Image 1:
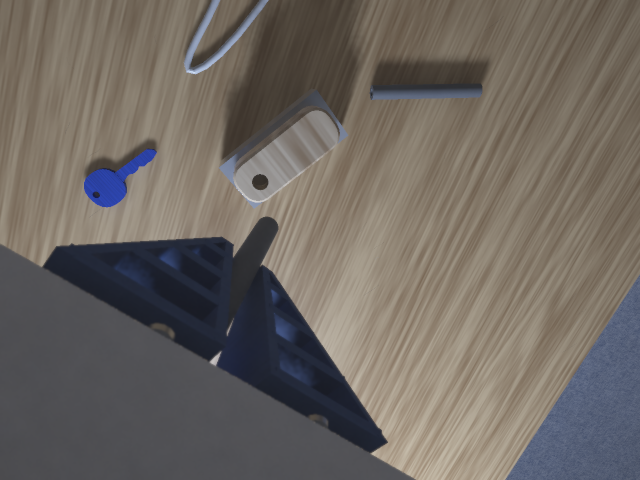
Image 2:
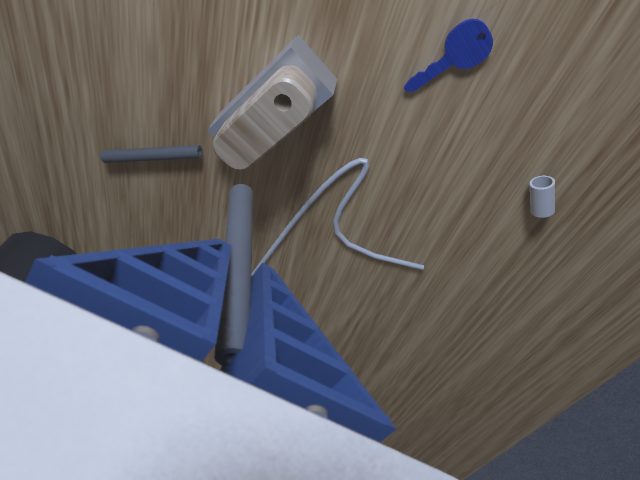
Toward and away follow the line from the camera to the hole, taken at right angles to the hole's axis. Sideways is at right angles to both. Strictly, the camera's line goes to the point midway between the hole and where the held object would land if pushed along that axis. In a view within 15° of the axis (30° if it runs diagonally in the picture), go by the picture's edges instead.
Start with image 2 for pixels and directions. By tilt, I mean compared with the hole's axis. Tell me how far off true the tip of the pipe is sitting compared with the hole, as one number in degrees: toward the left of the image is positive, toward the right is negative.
11°

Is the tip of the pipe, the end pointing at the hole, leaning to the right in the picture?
No

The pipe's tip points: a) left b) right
a

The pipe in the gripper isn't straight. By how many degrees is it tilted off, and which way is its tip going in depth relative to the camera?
7°, tip away from the camera
